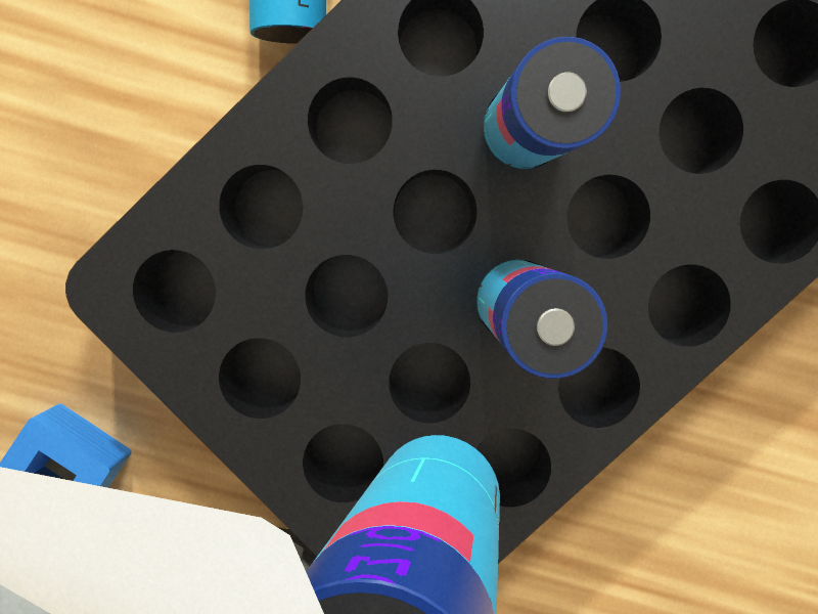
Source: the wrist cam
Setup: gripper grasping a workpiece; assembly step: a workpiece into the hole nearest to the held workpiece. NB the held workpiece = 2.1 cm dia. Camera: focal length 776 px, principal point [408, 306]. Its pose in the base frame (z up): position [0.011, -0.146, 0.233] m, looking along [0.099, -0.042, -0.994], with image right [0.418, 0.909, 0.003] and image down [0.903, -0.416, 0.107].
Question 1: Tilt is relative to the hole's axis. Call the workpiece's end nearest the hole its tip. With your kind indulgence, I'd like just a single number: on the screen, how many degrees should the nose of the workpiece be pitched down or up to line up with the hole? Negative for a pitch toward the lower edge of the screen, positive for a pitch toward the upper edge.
+6°
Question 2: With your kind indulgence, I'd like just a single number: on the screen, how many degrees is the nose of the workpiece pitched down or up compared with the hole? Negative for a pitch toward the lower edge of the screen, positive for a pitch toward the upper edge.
-6°
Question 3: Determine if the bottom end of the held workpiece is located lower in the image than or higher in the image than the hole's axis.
lower
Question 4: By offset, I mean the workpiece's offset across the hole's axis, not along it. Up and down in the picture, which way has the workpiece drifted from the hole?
Down
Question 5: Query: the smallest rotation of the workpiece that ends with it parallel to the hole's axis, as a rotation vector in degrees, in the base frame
[-4, 8, 0]
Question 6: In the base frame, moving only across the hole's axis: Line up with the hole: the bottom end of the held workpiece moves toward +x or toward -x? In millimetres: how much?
4 mm -x
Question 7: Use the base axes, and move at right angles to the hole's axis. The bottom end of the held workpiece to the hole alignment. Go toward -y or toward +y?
+y
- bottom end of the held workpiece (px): [438, 495]
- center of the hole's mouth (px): [429, 383]
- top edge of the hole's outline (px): [429, 342]
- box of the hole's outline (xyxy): [389, 342, 470, 422]
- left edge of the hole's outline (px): [388, 383]
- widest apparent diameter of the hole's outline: 82 px
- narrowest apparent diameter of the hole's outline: 80 px
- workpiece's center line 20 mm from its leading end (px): [426, 530]
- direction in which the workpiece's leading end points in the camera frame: [0.12, -0.01, 0.99]
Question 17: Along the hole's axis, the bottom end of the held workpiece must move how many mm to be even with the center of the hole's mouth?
Unclear when looking along the axis: roughly 57 to 79 mm. A side view would help.
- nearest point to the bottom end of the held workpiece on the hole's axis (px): [442, 471]
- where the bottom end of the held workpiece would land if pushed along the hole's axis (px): [427, 399]
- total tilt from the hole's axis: 9°
